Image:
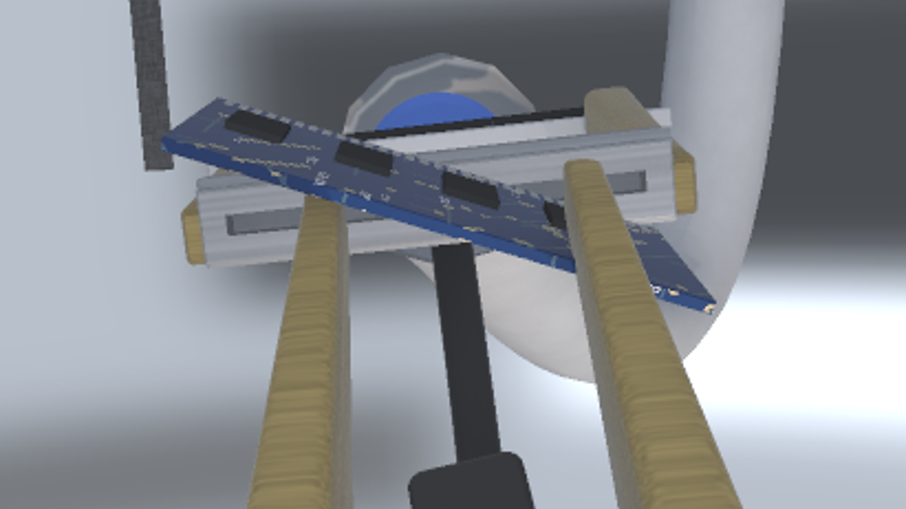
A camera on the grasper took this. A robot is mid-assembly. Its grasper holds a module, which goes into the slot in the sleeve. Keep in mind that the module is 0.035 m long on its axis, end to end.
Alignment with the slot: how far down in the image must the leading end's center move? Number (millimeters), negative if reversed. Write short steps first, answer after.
Leading end at [437, 169], slot at [433, 203]
Gap along the axis ≈ 18.2 mm
Pushed straight in, it lands at [438, 163]
Its miss has a component of 40.3 px up in the image
Scale that way ≈ 6.41 px/mm
Offset = 40.3 / 6.41 = 6.3 mm
Final answer: 6.3
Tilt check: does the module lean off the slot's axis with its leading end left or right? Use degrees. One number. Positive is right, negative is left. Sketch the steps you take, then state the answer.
Leading end at [437, 169]
30 mm back along its center line: [439, 216]
If it were straight, that would be at [435, 181]
The difference has a component of 4.0 px right
At about 8.71 px/mm, that's 4.0 / 8.71 = 0.5 mm
Its back end leans asin(0.5 / 30) = 1° that way, so its leading end points left
Final answer: -1
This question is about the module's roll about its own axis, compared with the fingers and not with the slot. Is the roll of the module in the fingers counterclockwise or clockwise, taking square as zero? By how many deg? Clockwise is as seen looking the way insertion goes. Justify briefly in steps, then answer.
Across its leading end, its midline runs from [224, 105] to [647, 232]
Square in the fingers, that would run from [220, 192] to [661, 144]
So it's rolled about 23° clockwise
Final answer: clockwise, 23°
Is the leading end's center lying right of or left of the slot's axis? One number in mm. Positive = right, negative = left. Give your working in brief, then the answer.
Leading end at [437, 169], slot at [433, 203]
Gap along the axis ≈ 18.2 mm
Pushed straight in, it lands at [438, 163]
Its miss has a component of 4.9 px right
Scale that way ≈ 6.4 px/mm
Offset = 4.9 / 6.4 = 0.8 mm
Final answer: 0.8
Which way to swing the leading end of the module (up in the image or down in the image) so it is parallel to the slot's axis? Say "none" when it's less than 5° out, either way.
down
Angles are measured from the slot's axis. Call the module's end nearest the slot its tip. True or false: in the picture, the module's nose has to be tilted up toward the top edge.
False
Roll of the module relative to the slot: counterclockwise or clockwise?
clockwise
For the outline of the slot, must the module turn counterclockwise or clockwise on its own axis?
counterclockwise
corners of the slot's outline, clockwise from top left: [225, 215], [645, 170], [647, 191], [227, 236]
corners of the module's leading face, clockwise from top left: [226, 99], [649, 226], [645, 237], [223, 110]
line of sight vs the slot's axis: 4°
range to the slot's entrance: 18.1 cm
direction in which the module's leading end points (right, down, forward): [0.06, -0.30, 0.95]
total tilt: 8°
